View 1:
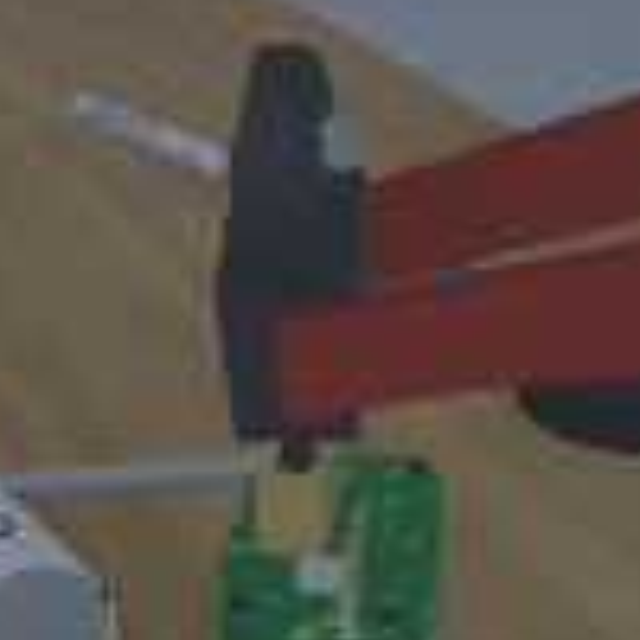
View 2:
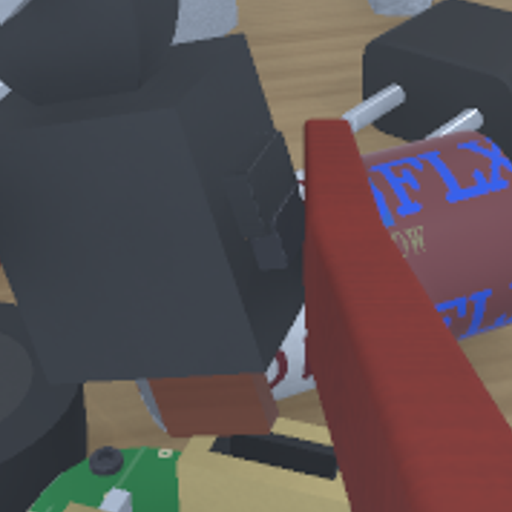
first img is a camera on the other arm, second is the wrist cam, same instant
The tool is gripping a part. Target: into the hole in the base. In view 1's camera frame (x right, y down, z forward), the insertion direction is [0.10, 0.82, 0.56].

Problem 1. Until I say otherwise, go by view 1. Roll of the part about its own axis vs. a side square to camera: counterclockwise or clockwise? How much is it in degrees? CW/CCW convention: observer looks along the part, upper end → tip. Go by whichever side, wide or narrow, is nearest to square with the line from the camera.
Hard to tell from this view: probably between 21° clockwise and 16° counterclockwise. A closer look or another angle would help.
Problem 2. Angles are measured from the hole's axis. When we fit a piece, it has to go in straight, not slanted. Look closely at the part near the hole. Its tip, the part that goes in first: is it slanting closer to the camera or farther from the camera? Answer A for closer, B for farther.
B
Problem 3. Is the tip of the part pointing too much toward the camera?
No
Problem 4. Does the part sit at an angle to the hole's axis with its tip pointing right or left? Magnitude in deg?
2° right
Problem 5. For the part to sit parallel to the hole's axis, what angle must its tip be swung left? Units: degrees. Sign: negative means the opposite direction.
+2
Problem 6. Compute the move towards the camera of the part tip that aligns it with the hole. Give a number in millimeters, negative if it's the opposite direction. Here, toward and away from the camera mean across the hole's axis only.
-5
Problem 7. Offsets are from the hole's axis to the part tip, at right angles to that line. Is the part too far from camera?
No
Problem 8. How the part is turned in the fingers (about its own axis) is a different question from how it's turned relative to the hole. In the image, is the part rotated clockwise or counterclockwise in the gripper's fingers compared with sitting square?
clockwise
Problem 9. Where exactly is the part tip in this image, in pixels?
(312, 440)
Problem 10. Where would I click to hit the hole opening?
(297, 447)
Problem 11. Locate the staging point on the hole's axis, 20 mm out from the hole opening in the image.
(292, 334)
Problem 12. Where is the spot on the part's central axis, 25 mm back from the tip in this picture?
(300, 319)
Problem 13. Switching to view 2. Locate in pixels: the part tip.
(224, 427)
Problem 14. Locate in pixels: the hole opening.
(278, 450)
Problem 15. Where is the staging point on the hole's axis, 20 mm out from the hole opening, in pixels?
(273, 300)
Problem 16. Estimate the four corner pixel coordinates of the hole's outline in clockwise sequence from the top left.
(229, 426), (340, 452), (330, 475), (216, 448)
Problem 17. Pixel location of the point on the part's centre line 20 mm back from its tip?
(168, 270)
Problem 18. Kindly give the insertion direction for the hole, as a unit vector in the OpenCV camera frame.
[0.02, 0.93, 0.37]
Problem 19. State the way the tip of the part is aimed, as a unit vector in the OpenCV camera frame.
[0.28, 0.92, 0.27]
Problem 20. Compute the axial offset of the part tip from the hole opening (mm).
4
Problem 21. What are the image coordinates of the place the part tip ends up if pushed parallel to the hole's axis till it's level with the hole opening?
(226, 459)
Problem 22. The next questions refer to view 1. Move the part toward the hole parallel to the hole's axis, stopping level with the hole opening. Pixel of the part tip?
(312, 464)
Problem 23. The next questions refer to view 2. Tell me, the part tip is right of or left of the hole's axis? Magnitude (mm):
6 mm left
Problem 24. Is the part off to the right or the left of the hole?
It's off to the left.
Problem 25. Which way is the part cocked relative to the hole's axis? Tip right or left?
Right
